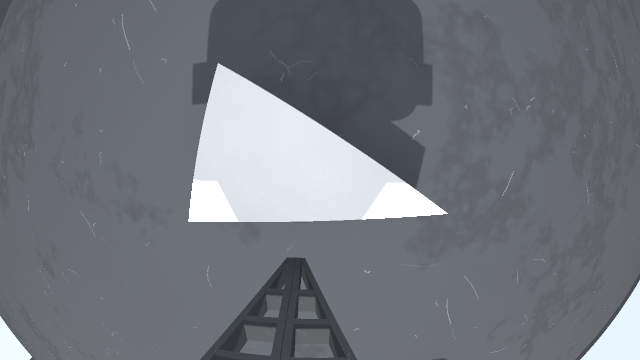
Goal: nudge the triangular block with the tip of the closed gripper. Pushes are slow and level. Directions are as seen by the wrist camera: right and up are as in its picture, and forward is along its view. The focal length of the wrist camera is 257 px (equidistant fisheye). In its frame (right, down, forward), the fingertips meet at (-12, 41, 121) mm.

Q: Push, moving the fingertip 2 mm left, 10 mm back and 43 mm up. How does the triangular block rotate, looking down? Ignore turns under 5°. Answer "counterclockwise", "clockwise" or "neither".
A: neither

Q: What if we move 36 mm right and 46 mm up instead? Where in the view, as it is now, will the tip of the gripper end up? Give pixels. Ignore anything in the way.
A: (370, 171)

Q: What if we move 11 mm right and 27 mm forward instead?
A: (318, 250)
